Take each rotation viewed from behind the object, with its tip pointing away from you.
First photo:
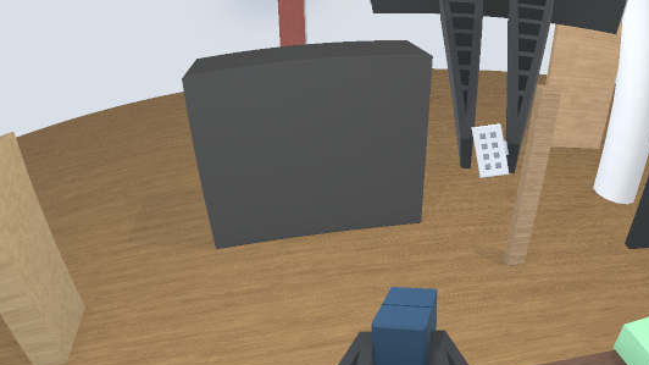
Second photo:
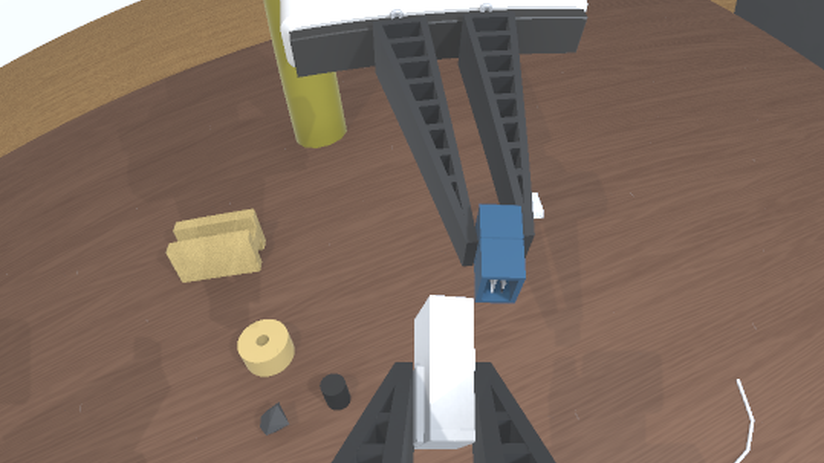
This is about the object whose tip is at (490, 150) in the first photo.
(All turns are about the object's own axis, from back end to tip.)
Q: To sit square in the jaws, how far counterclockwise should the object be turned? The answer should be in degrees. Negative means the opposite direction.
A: 14

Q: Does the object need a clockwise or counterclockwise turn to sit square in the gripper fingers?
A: counterclockwise
